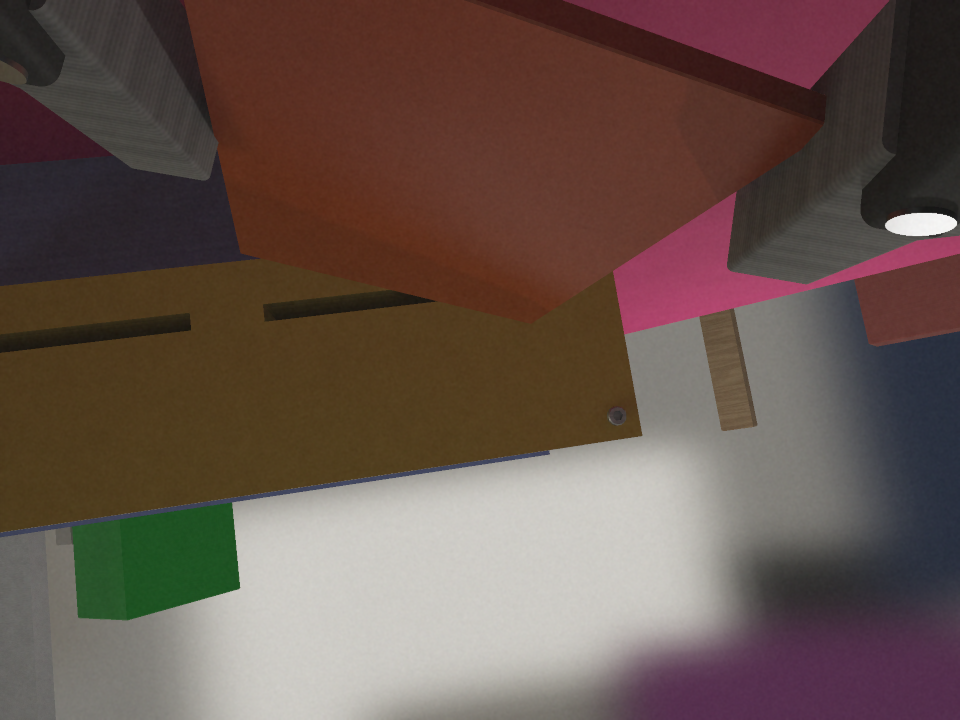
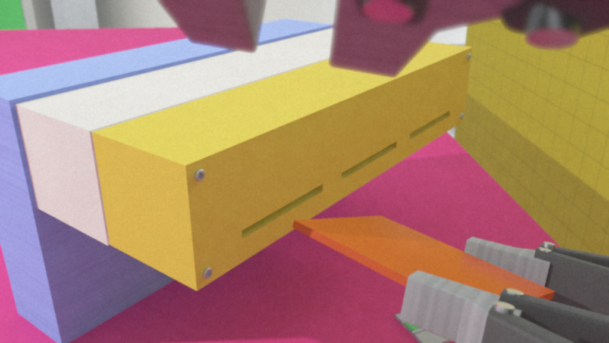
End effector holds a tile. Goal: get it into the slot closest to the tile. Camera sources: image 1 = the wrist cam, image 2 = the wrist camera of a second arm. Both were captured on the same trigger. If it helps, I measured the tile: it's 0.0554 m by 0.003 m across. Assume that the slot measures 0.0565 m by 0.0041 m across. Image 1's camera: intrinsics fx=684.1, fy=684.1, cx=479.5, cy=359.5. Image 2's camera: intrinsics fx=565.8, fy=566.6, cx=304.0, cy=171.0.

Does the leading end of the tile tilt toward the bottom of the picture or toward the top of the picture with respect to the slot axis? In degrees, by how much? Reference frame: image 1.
Down, 1°

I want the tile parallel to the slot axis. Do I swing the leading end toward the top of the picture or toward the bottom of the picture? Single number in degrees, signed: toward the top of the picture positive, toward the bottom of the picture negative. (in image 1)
1

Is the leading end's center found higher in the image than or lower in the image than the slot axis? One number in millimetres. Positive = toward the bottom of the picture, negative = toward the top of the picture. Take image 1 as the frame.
4

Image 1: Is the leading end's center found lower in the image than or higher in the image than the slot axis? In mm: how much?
Lower, 4 mm

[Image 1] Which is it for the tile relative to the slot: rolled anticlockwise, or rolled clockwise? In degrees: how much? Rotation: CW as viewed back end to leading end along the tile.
Clockwise, 19°

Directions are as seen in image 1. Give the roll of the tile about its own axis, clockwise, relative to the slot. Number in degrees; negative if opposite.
19
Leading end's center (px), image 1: (394, 283)
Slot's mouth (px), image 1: (388, 298)
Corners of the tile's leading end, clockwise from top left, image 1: (244, 238), (532, 309), (530, 324), (240, 253)
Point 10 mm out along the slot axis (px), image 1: (387, 287)
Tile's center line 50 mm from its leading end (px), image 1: (454, 168)
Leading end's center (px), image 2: (340, 220)
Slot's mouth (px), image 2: (285, 209)
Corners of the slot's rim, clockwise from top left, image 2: (241, 230), (322, 183), (322, 191), (242, 239)
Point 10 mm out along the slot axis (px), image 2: (303, 215)
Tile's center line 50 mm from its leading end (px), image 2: (443, 269)
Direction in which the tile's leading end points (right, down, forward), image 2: [-0.69, -0.29, 0.66]
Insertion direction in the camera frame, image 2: [-0.79, -0.25, 0.56]
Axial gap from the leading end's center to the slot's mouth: 30 mm
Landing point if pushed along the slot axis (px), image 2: (284, 201)
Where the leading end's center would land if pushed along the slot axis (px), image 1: (395, 317)

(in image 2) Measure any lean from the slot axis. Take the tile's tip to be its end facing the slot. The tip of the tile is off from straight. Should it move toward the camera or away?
toward

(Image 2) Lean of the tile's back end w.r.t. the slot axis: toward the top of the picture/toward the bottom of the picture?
Down
